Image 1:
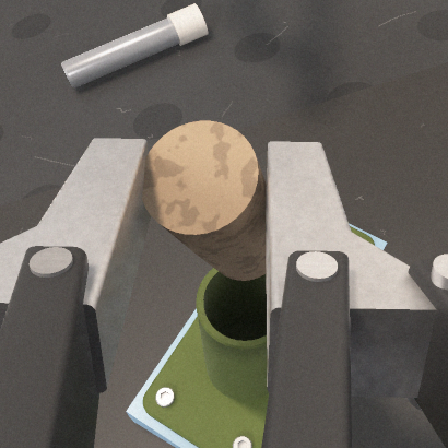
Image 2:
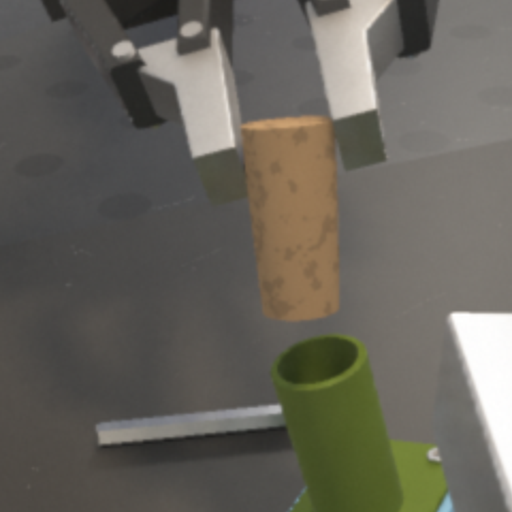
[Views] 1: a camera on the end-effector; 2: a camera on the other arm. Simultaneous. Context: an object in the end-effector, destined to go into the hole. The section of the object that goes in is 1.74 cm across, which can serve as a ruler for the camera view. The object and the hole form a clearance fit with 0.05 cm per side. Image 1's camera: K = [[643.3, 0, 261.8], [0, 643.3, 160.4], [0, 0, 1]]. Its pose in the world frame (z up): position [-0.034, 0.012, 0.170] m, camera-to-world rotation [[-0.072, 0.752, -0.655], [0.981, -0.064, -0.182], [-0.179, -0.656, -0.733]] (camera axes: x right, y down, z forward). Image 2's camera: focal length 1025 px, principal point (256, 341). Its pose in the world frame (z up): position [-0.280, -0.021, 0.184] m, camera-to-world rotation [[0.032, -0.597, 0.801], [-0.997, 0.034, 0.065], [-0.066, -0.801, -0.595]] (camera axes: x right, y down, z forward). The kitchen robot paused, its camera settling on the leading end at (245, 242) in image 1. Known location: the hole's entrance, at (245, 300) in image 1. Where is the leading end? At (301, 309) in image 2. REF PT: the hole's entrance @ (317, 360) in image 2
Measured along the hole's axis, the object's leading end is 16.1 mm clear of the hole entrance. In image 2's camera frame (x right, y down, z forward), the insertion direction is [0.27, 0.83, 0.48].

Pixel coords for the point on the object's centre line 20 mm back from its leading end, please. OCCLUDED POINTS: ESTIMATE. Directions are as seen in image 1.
(223, 212)

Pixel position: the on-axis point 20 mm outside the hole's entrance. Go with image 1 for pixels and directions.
(244, 259)

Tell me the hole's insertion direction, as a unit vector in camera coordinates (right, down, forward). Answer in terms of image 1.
[-0.02, 0.57, 0.82]

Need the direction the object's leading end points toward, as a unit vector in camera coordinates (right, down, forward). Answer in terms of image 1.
[0.16, 0.38, 0.91]

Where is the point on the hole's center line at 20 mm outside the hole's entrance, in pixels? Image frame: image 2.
(294, 280)

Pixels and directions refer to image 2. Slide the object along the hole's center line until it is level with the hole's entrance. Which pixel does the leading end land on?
(319, 373)

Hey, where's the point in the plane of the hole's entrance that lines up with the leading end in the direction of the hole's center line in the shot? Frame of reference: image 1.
(245, 276)

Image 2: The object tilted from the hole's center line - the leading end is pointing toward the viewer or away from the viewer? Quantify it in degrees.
11 deg toward

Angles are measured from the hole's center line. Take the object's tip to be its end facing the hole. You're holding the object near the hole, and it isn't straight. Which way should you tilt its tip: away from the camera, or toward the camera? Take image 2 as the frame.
away

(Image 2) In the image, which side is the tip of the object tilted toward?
Left

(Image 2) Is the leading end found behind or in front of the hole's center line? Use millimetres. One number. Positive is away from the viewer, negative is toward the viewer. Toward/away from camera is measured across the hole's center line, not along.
-6

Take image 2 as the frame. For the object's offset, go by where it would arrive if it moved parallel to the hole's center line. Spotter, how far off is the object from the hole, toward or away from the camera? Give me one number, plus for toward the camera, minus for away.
+6 mm
